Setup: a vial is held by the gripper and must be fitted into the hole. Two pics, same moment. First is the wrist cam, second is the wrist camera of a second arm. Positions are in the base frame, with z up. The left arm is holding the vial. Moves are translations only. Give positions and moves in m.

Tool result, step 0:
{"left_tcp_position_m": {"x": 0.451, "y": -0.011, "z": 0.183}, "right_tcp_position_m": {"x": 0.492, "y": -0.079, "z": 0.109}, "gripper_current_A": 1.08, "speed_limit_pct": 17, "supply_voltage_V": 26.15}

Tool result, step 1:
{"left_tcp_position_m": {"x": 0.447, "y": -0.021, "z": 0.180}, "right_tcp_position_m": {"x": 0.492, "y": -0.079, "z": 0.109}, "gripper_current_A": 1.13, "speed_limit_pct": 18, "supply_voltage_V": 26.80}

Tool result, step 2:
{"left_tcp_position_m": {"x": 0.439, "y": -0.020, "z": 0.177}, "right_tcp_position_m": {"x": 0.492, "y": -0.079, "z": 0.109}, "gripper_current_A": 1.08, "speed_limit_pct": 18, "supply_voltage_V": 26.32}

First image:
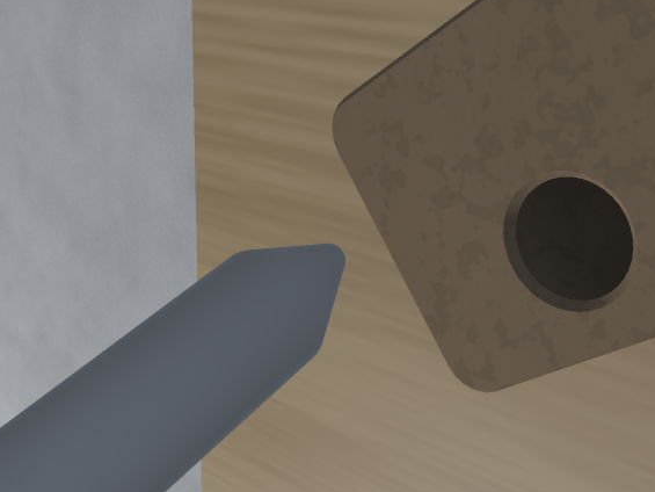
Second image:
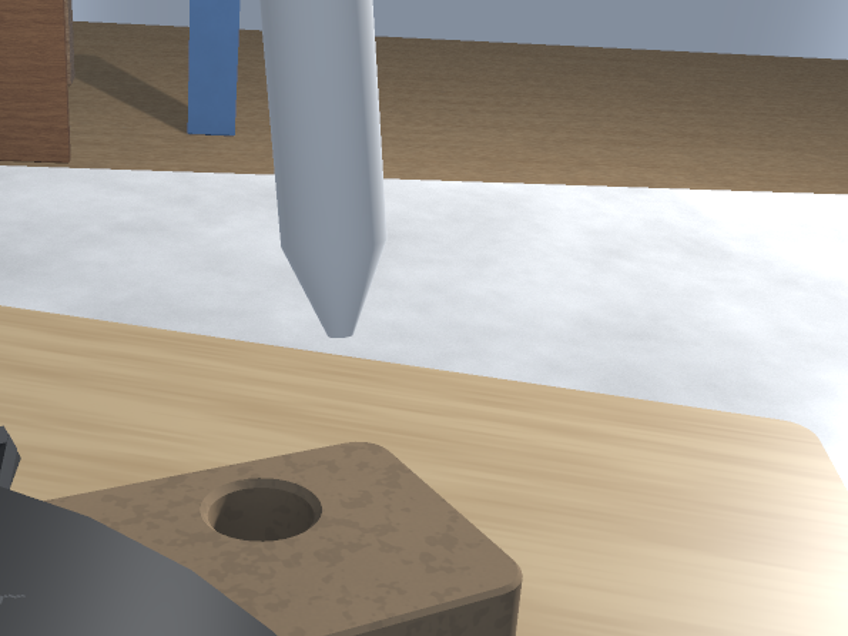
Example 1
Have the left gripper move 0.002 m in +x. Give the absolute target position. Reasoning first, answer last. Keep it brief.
Now at {"x": 0.439, "y": -0.020, "z": 0.177}
Move by {"x": 0.002, "y": 0.000, "z": 0.000}
x: 0.439 + 0.002 = 0.441
y: -0.020 + 0.000 = -0.020
z: 0.177 + 0.000 = 0.177
=> {"x": 0.441, "y": -0.020, "z": 0.177}
